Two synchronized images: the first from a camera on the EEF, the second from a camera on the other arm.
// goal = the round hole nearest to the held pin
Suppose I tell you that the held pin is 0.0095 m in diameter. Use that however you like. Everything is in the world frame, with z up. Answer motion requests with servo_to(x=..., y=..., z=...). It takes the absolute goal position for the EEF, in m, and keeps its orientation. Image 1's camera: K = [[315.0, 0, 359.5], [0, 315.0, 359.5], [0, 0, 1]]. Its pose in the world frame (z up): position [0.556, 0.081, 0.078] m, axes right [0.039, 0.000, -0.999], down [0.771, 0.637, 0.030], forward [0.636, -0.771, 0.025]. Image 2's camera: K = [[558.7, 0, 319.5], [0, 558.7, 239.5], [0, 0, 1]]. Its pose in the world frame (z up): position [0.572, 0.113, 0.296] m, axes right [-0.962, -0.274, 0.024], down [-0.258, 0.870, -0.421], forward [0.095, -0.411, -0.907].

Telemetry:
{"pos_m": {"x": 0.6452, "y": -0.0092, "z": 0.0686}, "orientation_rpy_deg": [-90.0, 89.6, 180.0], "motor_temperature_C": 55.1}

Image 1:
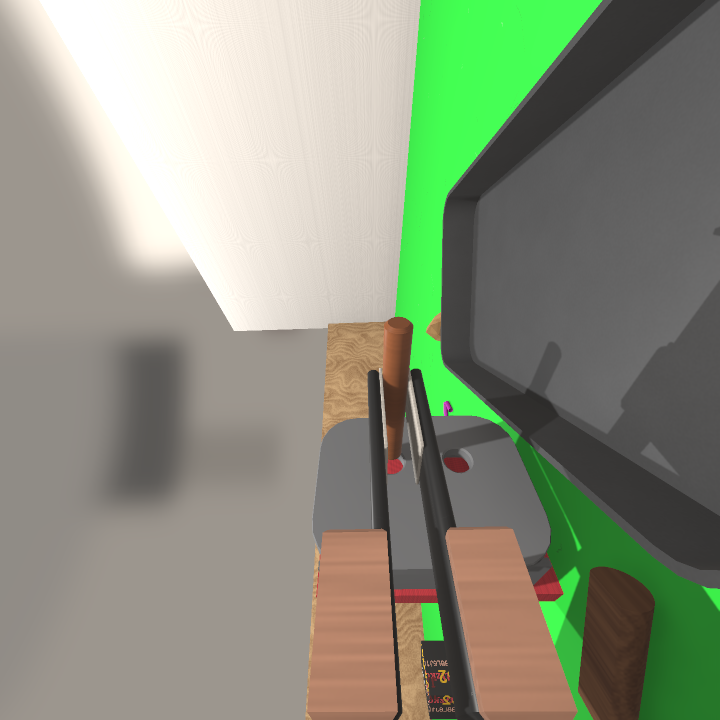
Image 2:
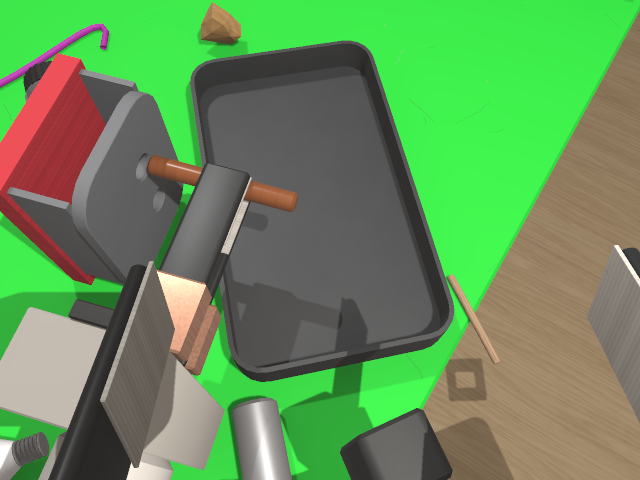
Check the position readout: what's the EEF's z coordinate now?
0.0686 m
